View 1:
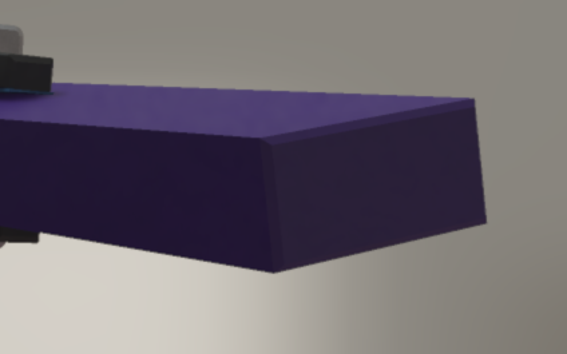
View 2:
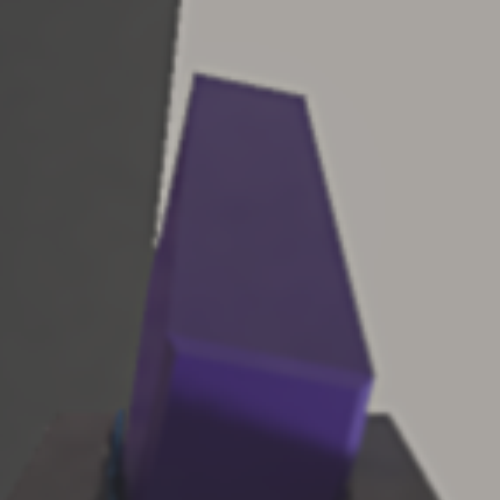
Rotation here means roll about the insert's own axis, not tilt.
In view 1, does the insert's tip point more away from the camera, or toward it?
Toward
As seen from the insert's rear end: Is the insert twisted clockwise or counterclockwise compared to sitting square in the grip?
Clockwise
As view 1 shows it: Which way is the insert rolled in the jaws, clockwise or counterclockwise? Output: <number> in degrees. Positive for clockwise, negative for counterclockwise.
-12.1
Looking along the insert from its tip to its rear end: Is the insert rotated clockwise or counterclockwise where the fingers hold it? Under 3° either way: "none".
Counterclockwise
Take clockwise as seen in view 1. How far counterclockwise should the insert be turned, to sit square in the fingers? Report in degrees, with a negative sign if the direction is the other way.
-12.1
